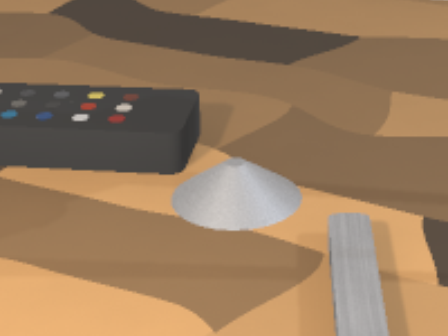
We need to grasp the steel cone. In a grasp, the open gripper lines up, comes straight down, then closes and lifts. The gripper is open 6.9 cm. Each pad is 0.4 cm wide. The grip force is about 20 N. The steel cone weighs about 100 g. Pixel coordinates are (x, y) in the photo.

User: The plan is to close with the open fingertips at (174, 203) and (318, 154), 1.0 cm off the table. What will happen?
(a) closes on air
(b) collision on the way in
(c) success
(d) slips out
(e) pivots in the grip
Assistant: d
